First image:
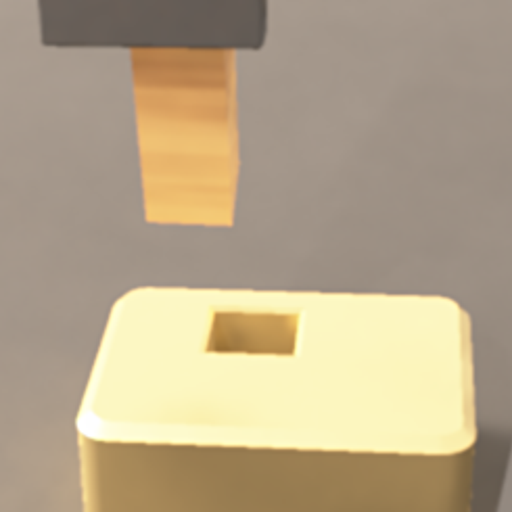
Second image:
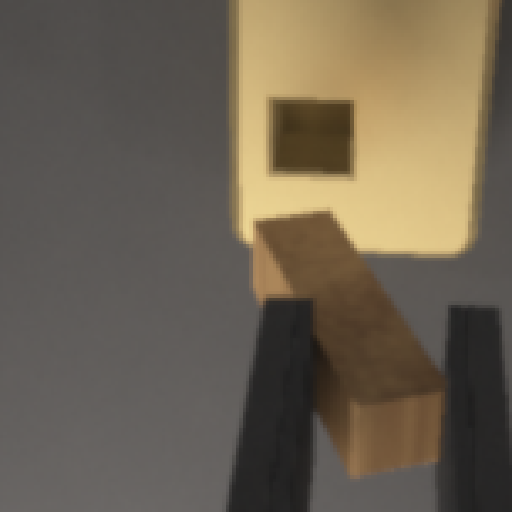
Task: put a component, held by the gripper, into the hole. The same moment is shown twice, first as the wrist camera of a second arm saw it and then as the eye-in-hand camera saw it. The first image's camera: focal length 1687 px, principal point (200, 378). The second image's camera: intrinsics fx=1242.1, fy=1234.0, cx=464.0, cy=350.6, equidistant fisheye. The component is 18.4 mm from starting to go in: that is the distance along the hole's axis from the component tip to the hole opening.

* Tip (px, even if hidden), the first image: (193, 196)
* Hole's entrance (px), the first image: (253, 329)
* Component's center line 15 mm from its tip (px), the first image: (187, 108)
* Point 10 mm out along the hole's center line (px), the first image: (252, 261)
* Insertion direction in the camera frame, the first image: [0.02, 0.86, 0.52]
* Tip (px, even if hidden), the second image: (290, 247)
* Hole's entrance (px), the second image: (311, 138)
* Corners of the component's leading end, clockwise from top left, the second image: (255, 221), (324, 212), (323, 272), (256, 282)
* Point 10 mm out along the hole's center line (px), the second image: (306, 169)
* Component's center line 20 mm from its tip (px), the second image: (335, 325)
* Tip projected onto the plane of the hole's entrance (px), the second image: (301, 184)
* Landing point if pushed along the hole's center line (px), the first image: (197, 322)
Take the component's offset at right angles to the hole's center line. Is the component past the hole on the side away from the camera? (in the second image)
Yes
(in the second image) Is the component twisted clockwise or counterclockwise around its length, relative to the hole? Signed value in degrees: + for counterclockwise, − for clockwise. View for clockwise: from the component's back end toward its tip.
0
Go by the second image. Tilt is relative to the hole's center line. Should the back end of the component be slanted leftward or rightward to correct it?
It should be slanted leftward.
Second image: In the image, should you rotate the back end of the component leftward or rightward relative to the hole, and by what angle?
Leftward, 21°
